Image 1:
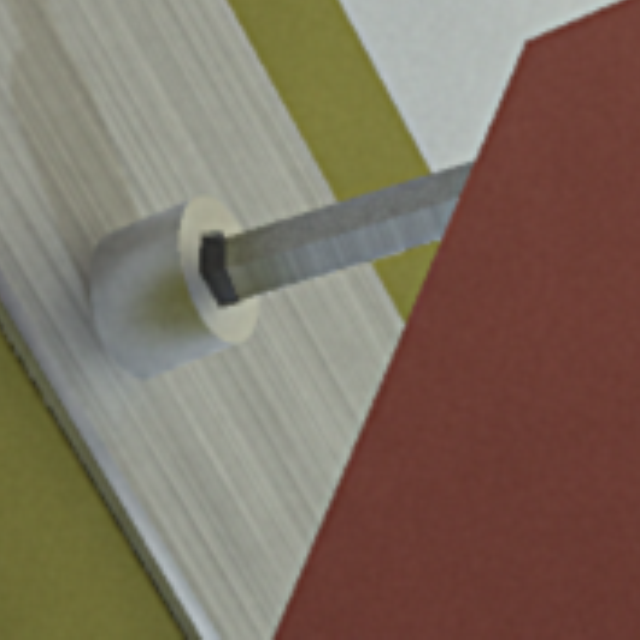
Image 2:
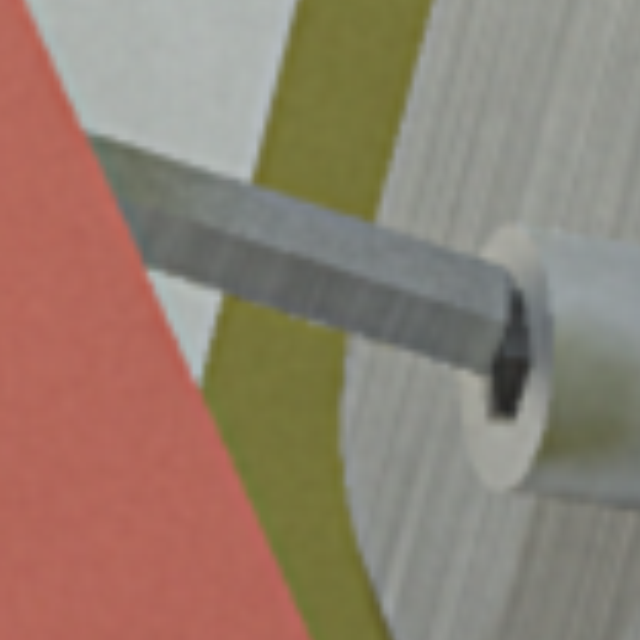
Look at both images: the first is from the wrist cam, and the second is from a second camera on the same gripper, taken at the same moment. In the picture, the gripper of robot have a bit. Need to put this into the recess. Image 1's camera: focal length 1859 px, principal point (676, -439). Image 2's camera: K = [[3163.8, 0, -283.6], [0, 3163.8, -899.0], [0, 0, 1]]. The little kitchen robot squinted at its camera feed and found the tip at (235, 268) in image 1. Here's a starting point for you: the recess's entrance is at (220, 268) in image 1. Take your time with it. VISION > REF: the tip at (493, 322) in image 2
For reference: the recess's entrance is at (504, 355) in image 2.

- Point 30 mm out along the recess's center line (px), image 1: (620, 107)
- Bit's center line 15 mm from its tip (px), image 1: (443, 204)
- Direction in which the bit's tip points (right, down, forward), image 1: [-0.95, 0.30, 0.03]
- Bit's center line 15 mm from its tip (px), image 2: (140, 207)
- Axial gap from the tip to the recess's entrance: 0.4 mm
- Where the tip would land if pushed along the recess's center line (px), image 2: (503, 323)
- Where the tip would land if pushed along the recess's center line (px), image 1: (229, 271)
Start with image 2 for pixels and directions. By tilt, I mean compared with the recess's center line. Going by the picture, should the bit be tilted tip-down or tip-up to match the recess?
tip-up
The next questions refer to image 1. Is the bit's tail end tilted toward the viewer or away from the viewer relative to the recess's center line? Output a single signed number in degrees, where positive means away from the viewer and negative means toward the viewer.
+7
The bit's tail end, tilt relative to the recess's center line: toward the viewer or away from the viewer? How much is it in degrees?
Away, 7 deg
